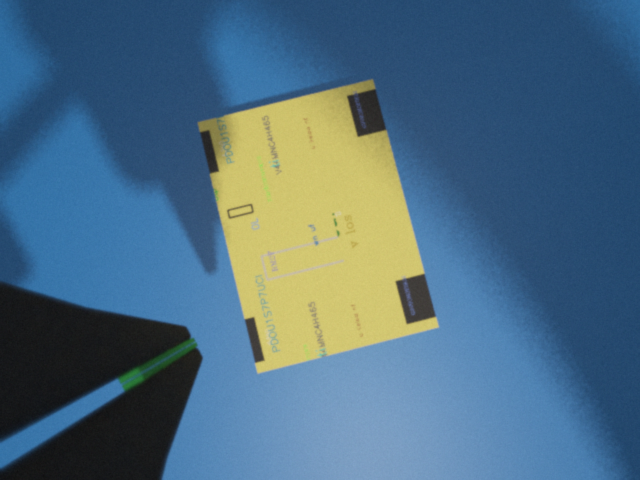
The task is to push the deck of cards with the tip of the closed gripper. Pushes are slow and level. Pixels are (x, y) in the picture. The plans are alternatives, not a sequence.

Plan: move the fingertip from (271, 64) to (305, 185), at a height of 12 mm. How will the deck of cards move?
It slides along with almost no turn.

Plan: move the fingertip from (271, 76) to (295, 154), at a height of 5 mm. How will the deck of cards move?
It slides along with almost no turn.

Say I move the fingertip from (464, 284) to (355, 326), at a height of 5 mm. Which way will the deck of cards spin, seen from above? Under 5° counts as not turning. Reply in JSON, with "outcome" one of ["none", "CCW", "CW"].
{"outcome": "CW"}

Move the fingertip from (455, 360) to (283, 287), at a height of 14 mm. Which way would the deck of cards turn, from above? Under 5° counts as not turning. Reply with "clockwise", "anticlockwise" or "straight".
clockwise

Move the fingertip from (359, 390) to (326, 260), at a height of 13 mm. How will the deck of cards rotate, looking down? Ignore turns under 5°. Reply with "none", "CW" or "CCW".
none

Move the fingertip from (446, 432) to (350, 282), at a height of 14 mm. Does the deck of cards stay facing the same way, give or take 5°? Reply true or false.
true

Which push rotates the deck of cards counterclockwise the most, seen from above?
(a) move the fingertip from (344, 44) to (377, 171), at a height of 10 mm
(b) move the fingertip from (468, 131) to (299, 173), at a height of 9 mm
(b)

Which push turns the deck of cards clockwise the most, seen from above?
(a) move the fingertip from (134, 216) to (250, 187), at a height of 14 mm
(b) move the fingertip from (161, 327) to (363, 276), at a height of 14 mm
(a)
